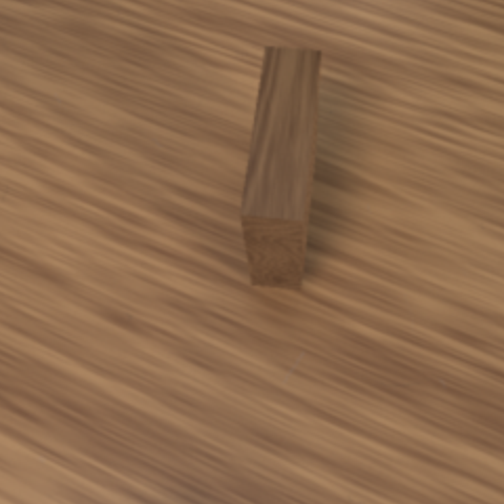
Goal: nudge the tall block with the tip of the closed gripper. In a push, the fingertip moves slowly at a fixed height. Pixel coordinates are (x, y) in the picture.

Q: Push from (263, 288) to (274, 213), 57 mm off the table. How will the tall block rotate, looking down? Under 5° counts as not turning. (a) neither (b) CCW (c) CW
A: a
